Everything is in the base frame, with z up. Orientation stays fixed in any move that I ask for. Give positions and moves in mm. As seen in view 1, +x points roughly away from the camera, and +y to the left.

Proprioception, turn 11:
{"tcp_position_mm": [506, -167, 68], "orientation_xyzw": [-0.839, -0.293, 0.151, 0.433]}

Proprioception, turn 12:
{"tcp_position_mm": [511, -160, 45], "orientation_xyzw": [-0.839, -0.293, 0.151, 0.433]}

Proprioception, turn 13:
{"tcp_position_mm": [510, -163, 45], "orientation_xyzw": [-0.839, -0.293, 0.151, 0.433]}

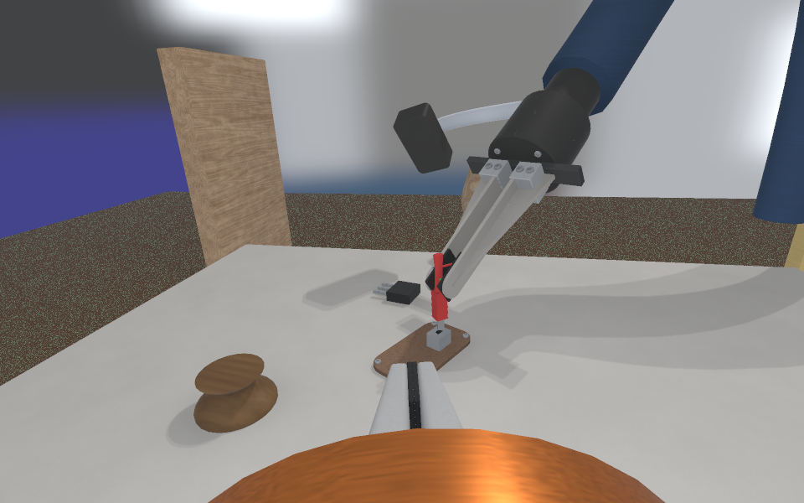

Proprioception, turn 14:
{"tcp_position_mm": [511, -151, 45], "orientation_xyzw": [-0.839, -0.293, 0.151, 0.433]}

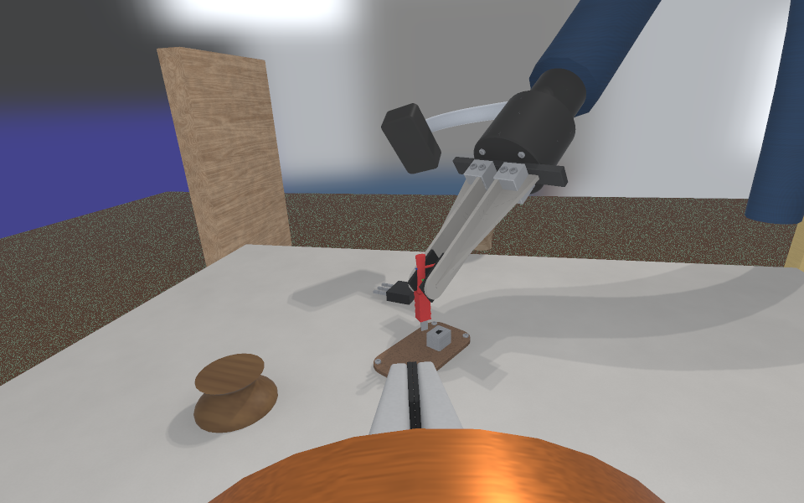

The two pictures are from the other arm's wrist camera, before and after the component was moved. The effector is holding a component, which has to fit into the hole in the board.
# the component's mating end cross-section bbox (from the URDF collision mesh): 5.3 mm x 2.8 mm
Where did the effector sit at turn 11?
[506, -167, 68]
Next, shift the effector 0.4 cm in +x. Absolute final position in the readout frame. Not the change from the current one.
[515, -151, 45]
